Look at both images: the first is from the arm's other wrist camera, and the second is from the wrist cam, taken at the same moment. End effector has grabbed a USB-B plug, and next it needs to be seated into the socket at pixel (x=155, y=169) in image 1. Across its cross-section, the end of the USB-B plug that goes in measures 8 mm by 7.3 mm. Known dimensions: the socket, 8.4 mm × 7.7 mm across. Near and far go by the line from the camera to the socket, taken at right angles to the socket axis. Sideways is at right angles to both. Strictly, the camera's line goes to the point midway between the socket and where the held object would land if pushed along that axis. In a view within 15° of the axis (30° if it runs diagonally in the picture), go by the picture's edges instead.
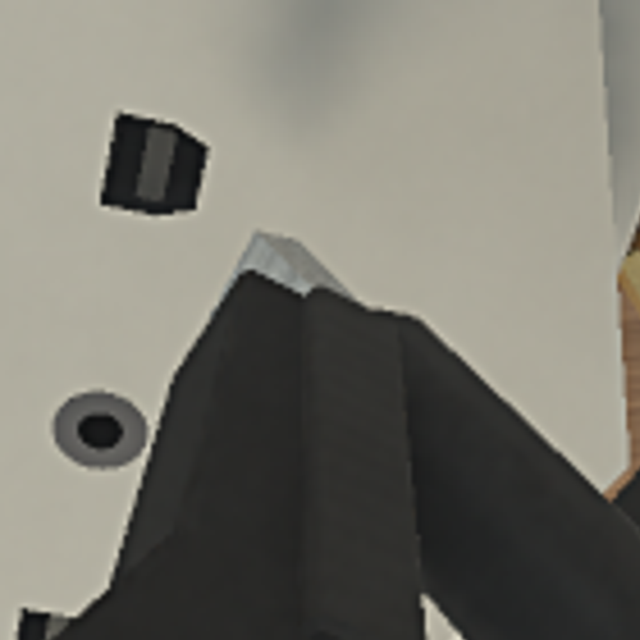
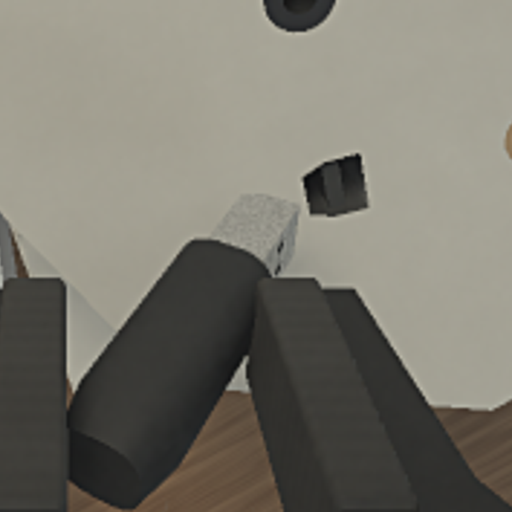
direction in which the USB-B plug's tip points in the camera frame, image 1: [-0.54, -0.51, 0.67]
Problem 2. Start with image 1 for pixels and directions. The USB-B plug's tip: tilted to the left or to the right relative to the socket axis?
left
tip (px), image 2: (267, 220)
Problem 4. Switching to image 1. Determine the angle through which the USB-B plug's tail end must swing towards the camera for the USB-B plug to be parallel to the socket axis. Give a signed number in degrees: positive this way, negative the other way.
3
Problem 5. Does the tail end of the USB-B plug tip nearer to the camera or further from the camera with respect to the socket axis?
further
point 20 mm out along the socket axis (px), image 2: (385, 274)
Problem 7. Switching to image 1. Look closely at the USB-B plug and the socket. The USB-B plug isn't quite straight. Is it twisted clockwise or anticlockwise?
clockwise
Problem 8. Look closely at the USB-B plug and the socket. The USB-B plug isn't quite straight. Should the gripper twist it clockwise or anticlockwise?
anticlockwise
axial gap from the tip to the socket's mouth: 8.4 mm
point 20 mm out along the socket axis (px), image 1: (124, 297)
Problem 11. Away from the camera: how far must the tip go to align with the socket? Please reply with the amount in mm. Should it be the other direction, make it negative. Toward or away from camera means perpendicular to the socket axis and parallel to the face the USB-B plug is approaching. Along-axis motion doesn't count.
-3.8
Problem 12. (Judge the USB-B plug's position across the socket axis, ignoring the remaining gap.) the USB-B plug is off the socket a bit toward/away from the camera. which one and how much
away, 3.8 mm
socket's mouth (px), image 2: (335, 188)
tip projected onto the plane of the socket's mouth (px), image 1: (268, 228)
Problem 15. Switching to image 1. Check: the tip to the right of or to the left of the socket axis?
right
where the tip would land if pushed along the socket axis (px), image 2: (254, 188)
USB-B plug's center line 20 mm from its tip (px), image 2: (196, 325)
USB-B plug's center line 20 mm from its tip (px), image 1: (418, 442)
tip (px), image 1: (265, 280)
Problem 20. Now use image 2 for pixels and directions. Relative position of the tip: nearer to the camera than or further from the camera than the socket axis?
nearer
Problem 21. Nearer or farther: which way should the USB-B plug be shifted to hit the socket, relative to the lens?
Farther
